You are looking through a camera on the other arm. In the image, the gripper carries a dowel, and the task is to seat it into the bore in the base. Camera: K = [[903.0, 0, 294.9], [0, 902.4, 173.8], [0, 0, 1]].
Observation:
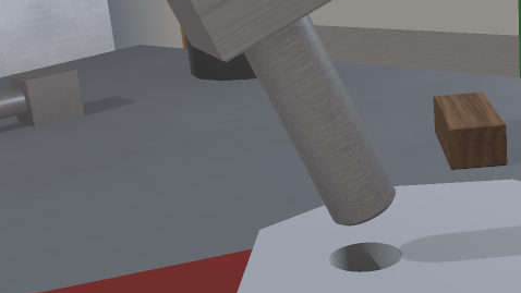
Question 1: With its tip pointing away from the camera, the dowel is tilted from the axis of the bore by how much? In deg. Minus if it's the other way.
6

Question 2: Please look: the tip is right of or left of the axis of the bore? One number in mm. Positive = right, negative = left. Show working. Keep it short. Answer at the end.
Tip at (365, 207), bore at (365, 256)
Gap along the axis ≈ 9.9 mm
Pushed straight in, it lands at (369, 256)
Its miss has a component of 4.2 px right
Scale that way ≈ 5.26 px/mm
Offset = 4.2 / 5.26 = 0.8 mm
=> 0.8

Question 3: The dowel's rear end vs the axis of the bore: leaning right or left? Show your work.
Tip at (365, 207)
30 mm back along its center line: (294, 69)
If it were straight, that would be at (353, 49)
The difference has a component of 59.9 px left
At about 5.67 px/mm, that's 59.9 / 5.67 = 10.6 mm
Its rear end leans asin(10.6 / 30) = 21° that way, so its tip points right
=> Left

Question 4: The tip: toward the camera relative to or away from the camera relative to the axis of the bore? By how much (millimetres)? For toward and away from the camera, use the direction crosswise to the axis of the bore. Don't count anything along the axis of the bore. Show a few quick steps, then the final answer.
Tip at (365, 207), bore at (365, 256)
Gap along the axis ≈ 9.9 mm
Pushed straight in, it lands at (369, 256)
Its miss has a component of 0.2 px toward the camera
Scale that way ≈ 2.1 px/mm
Offset = 0.2 / 2.1 = 0.1 mm
=> Toward, 0.1 mm

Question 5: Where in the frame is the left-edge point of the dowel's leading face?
(338, 219)

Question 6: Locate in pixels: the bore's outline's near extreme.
(366, 271)

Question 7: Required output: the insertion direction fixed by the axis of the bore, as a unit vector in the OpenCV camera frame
[0.10, 0.95, 0.31]

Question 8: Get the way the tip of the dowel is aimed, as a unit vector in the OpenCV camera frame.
[0.44, 0.82, 0.35]
